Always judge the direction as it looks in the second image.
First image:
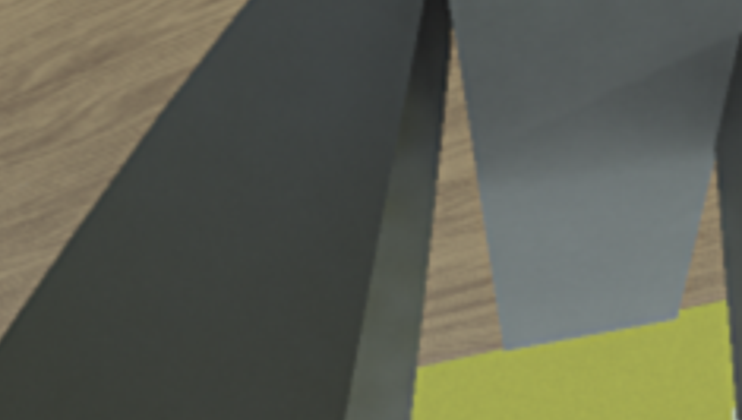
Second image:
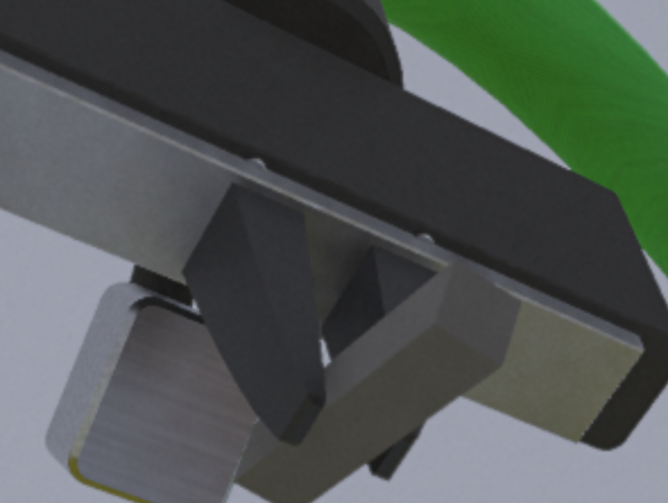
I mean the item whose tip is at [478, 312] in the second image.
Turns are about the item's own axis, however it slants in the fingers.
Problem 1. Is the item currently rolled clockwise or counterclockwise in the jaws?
Clockwise
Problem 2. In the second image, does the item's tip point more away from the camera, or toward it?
Toward
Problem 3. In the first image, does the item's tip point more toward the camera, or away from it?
Away
